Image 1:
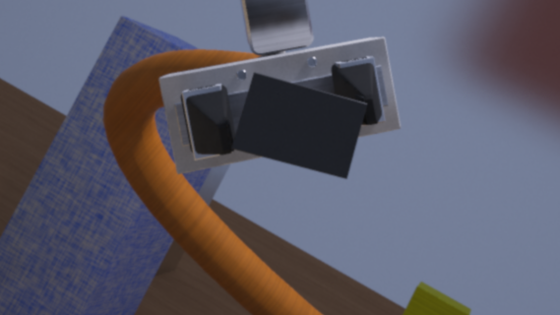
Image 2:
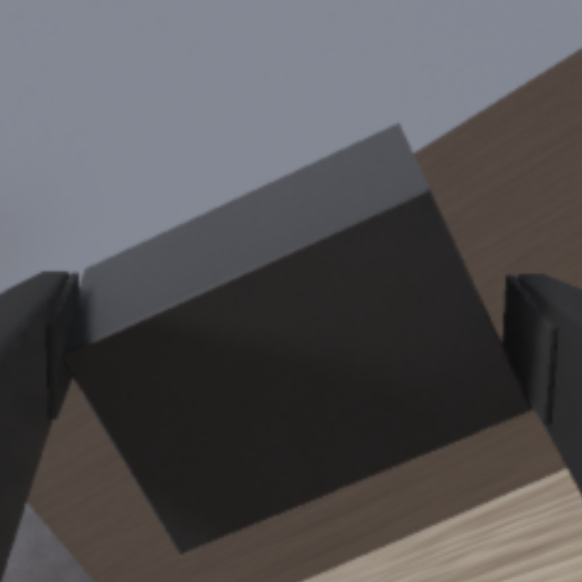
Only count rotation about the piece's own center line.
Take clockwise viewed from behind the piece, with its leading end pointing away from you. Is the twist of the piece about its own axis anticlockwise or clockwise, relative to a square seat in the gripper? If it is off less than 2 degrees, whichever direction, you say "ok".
anticlockwise
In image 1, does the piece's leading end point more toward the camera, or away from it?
toward
